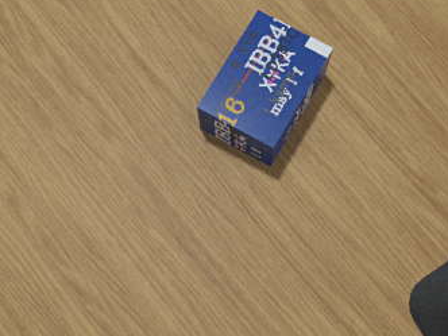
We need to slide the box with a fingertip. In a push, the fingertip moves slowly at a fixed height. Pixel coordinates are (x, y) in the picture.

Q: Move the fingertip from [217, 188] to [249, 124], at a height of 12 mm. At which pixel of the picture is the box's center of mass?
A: [264, 89]

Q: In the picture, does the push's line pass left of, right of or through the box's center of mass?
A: Through it

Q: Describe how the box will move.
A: It slides along with almost no turn.
